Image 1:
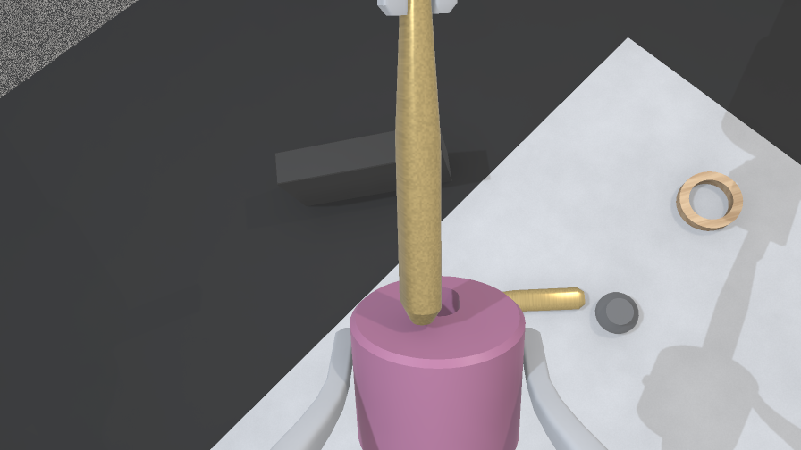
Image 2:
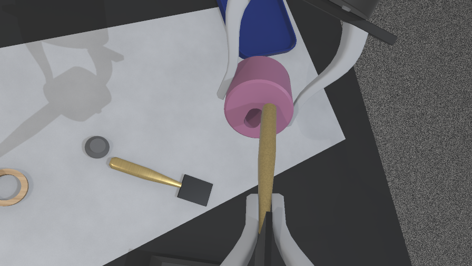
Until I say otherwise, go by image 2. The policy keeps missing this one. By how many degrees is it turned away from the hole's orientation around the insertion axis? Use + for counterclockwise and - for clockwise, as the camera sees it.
18°

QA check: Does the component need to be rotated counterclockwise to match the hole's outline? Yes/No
No

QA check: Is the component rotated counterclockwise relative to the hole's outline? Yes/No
Yes

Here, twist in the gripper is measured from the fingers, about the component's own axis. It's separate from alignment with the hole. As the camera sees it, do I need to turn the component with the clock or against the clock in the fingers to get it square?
against

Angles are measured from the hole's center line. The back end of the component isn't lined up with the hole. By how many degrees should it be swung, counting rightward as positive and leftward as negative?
+2°

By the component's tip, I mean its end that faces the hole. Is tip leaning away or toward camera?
toward

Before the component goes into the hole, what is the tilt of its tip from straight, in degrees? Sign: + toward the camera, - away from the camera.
+5°

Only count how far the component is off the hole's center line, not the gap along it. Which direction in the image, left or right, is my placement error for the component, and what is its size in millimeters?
Right, 9.7 mm

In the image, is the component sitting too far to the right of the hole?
Yes

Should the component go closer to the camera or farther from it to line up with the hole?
Farther
